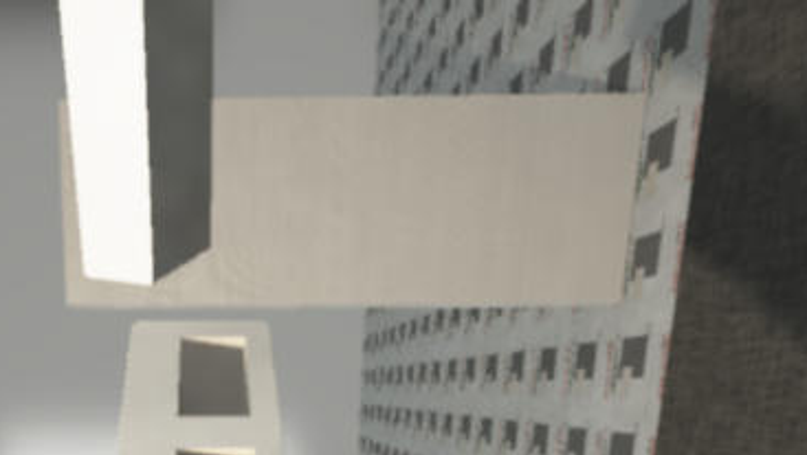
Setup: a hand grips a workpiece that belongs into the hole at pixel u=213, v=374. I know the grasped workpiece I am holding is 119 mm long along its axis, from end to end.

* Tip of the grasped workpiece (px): [151, 263]
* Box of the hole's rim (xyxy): [177, 337, 250, 416]
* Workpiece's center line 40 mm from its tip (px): [144, 51]
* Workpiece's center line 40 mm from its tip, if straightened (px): [141, 58]
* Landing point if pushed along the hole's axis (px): [156, 348]
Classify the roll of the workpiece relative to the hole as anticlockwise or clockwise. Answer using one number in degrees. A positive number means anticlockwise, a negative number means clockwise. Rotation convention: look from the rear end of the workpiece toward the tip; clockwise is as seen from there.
-23
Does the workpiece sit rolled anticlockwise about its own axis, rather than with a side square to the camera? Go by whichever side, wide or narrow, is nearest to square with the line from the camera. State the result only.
No
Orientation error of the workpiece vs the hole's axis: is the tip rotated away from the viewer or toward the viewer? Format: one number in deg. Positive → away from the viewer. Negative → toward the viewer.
-11
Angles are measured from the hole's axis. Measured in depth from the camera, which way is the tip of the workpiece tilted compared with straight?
Toward the camera
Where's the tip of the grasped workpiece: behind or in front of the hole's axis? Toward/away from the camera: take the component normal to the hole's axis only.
Behind
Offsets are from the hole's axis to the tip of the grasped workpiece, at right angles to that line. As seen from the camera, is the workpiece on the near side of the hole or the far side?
far
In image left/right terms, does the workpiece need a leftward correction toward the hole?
No
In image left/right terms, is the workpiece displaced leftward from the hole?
Yes
